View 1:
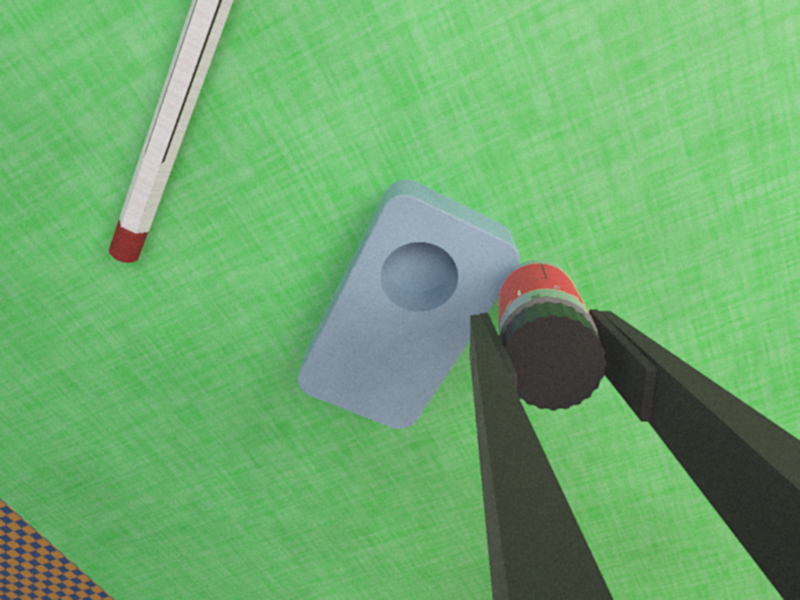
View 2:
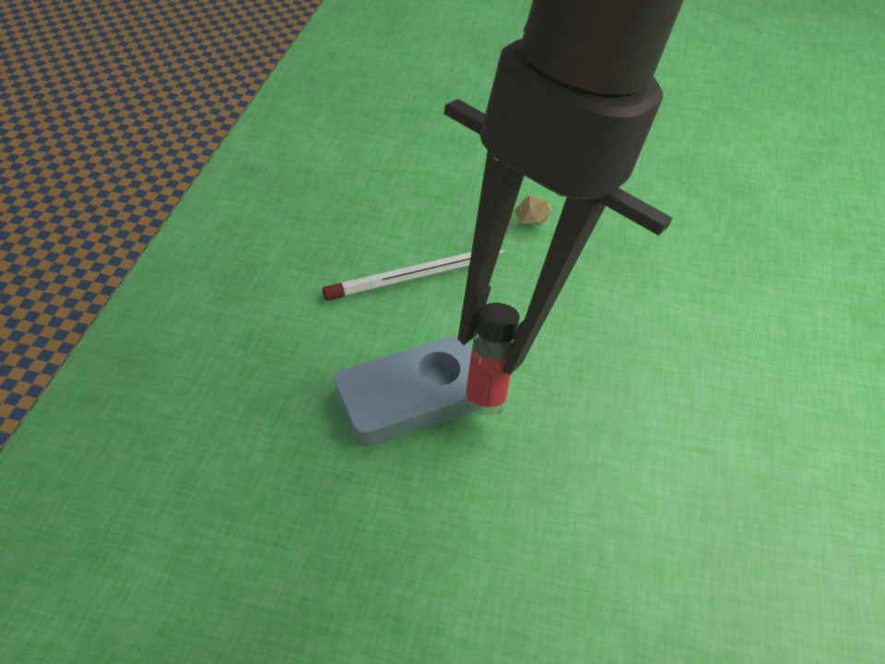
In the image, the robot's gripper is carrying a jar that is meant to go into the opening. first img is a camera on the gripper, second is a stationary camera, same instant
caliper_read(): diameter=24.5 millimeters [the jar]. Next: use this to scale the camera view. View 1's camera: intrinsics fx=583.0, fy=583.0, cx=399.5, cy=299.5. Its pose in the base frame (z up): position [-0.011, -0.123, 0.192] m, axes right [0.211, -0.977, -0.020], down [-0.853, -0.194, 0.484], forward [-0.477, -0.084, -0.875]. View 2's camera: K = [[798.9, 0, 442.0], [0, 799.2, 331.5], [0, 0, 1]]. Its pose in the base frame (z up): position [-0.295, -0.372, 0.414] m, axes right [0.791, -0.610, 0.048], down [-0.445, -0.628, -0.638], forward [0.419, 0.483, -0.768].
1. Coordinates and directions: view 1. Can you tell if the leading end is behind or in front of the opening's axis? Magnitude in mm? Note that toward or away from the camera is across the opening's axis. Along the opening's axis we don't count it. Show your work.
View 1: leading end at (535, 294), opening at (419, 277)
View 2: leading end at (484, 404), opening at (439, 368)
Let g be the gap along the axis, d the offset away from view 1's camera, and s the offset to the right in view 1
s ≈ 36.9 mm
In view 1 it looks 6.4 mm out along the axis: 0.45 g + 0.87 d - 0.19 s = 6.4
In view 2 it looks -19.6 mm out along the axis: 0.6 g - 0.73 d - 0.31 s = -19.6
Solving: g = 3.2 mm, d = 13.8 mm
Answer: behind, 13.8 mm

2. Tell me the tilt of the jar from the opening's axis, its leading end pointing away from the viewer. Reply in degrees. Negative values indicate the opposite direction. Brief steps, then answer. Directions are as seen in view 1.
Leading end at (535, 294)
50 mm back along its center line: (547, 342)
If it were straight, that would be at (571, 386)
The difference has a component of 42.4 px toward the viewer
At about 3.15 px/mm, that's 42.4 / 3.15 = 13.5 mm
Its rear end leans asin(13.5 / 50) = 16° that way, so its leading end points away from the viewer
Answer: 16

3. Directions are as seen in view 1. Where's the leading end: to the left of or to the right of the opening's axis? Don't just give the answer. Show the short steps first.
Leading end at (535, 294), opening at (419, 277)
Gap along the axis ≈ 3.0 mm
Pushed straight in, it lands at (534, 290)
Its miss has a component of 110.1 px to the right
Scale that way ≈ 2.98 px/mm
Offset = 110.1 / 2.98 = 36.9 mm
Answer: right

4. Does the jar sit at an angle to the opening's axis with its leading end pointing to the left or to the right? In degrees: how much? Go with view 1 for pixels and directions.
right, 5 degrees

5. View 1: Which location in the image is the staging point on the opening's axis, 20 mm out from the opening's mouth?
(419, 307)

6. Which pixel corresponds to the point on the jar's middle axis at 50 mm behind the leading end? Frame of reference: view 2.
(495, 336)

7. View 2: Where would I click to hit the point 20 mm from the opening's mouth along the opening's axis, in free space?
(441, 348)

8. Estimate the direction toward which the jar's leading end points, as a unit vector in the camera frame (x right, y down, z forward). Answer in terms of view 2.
[-0.09, 0.82, 0.56]

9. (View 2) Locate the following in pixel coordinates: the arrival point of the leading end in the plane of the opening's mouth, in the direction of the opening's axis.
(484, 407)
